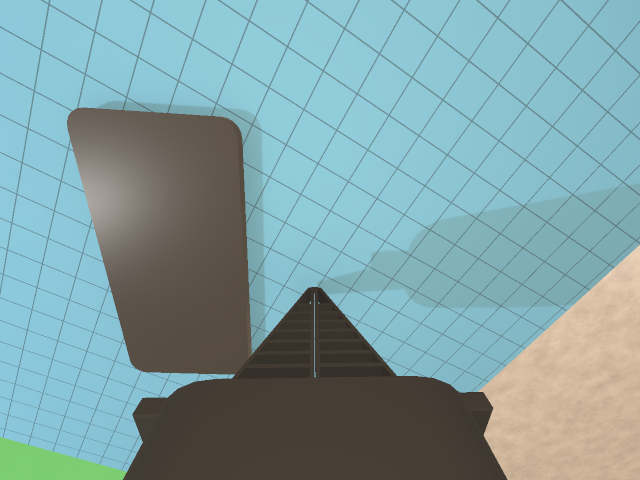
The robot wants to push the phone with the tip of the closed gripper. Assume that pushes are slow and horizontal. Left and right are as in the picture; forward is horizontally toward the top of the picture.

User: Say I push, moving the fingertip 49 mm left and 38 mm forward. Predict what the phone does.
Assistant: It slides, and turns counterclockwise by about 15° (seen from above).

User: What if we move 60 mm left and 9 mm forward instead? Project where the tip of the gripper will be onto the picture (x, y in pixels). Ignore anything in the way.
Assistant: [196, 280]

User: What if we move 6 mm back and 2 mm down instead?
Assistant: [314, 301]

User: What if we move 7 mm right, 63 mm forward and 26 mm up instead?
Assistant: [333, 183]

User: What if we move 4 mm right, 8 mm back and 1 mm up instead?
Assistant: [321, 308]
